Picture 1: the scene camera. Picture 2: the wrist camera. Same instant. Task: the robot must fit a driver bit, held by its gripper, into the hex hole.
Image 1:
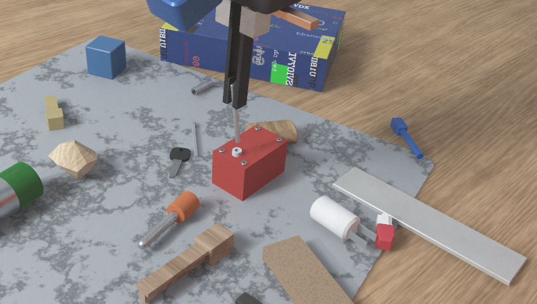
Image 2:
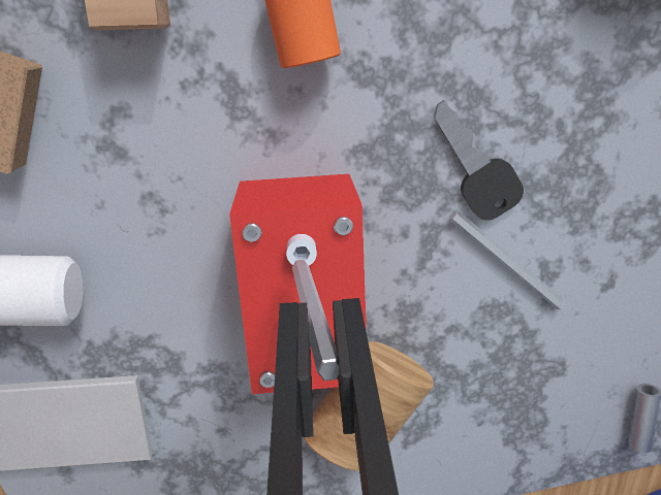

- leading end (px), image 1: [238, 141]
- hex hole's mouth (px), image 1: [237, 150]
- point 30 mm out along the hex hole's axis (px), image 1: [238, 120]
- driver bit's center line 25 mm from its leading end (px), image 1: [235, 117]
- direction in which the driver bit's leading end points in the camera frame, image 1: [0.04, 0.79, 0.62]
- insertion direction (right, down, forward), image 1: [-0.08, 0.80, 0.59]
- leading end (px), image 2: [300, 266]
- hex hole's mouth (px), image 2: [301, 253]
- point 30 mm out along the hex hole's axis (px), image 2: [304, 304]
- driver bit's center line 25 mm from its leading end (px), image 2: [310, 301]
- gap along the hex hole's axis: 9.1 mm
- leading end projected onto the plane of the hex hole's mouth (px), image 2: [299, 253]
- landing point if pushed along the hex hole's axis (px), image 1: [237, 150]
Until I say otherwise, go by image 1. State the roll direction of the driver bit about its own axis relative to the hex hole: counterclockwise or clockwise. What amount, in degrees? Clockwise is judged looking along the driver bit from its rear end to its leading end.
0 deg
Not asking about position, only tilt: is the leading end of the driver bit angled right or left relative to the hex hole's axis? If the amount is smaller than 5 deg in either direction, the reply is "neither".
right
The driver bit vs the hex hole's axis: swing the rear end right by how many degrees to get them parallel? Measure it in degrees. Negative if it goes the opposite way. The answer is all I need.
+7
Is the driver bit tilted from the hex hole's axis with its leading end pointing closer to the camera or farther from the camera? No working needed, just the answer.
farther
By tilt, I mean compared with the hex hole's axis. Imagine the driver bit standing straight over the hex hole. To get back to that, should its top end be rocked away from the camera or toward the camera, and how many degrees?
Away from the camera, 2 degrees.
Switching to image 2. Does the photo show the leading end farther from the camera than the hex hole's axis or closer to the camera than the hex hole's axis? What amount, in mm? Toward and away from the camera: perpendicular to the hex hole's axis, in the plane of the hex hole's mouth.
0.2 mm closer
